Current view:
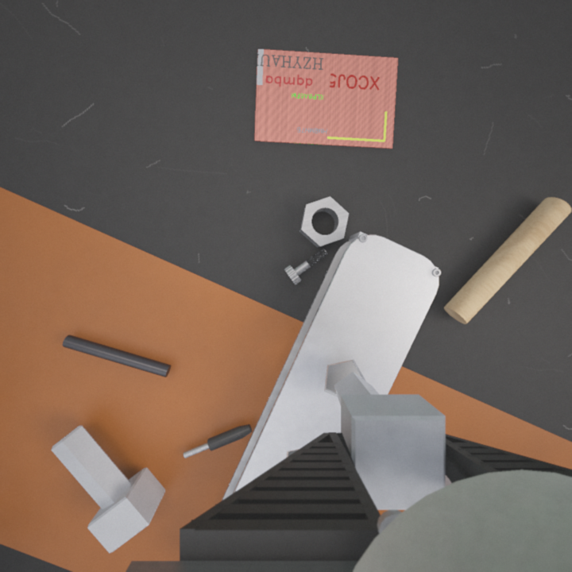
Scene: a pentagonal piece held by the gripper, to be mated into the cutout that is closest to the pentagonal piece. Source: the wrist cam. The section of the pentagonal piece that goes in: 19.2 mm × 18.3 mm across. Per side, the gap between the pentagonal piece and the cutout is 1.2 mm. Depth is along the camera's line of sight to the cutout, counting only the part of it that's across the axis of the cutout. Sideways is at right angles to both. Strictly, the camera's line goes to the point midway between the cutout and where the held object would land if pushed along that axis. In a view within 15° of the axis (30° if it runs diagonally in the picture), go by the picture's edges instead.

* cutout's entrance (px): (344, 380)
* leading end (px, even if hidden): (352, 390)
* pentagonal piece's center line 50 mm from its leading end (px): (381, 435)
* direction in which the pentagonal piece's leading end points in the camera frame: [0.00, 0.00, 1.00]
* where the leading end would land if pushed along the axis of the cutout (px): (346, 381)

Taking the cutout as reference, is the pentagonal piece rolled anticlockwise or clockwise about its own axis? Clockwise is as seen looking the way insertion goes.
anticlockwise

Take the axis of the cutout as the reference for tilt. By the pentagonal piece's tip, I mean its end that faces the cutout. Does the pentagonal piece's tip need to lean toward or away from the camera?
It needs to lean toward the camera.

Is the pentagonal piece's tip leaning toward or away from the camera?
It's leaning away from the camera.

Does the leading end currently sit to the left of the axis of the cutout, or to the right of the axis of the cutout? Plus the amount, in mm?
right, 0.8 mm

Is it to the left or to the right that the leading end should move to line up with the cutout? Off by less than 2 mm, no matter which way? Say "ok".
ok
